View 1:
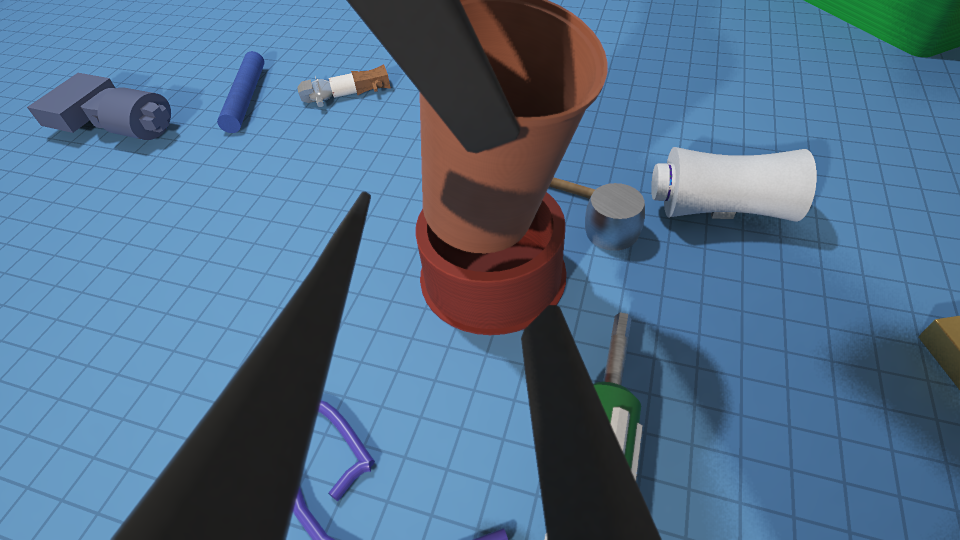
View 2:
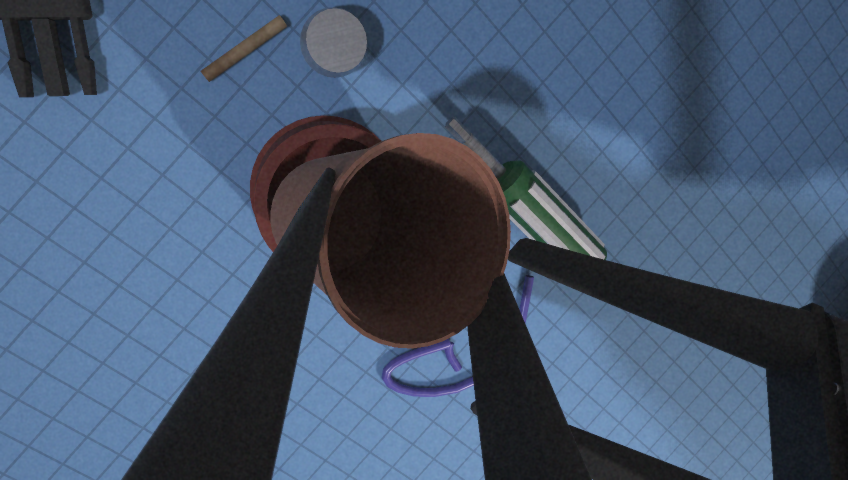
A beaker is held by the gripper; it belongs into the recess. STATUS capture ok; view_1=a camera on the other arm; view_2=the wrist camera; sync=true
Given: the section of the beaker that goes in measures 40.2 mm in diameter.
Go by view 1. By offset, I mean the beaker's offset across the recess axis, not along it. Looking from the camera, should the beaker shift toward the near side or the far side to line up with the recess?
Near side
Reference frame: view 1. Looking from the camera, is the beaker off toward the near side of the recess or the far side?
Far side
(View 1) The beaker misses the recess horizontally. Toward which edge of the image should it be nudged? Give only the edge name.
right
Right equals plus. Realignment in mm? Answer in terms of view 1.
4 mm
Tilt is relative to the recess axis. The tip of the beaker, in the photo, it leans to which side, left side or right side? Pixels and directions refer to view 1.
left
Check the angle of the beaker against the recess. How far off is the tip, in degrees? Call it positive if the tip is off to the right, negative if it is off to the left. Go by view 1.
-10.3°
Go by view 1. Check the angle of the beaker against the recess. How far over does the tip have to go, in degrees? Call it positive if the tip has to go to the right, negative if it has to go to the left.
+10.3°
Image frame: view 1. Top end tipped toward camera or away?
toward
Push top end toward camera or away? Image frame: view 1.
away
